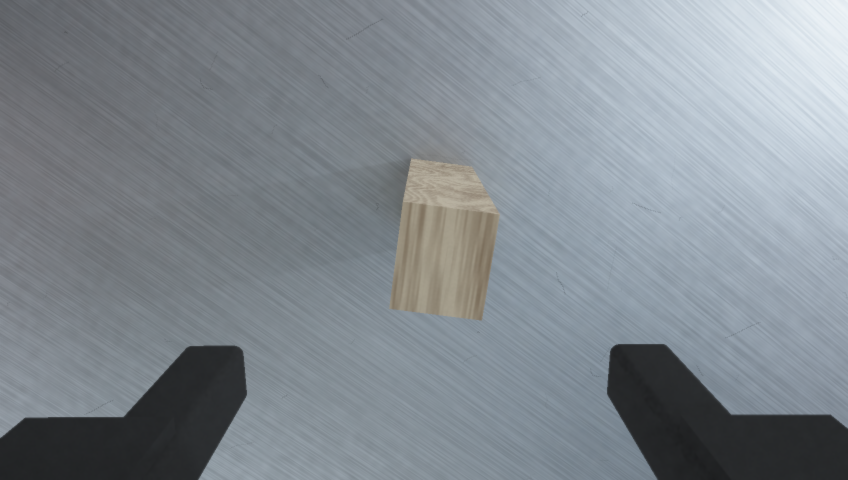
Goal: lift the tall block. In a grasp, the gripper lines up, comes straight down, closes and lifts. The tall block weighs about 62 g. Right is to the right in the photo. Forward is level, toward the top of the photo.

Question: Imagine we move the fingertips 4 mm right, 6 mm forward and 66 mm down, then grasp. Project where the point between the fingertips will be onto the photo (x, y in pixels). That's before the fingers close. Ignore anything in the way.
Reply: (438, 250)

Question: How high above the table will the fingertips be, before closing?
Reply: 103 mm

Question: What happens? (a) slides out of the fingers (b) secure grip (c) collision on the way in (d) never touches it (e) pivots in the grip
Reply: b

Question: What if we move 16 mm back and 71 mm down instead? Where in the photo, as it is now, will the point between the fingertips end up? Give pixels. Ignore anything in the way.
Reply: (426, 314)

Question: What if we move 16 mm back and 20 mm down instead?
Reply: (426, 394)

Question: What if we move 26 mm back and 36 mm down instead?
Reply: (426, 398)

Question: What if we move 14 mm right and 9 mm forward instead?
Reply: (498, 327)

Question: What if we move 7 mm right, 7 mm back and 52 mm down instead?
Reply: (450, 310)

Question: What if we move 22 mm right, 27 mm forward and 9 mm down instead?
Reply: (533, 230)

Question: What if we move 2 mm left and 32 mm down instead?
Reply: (419, 313)
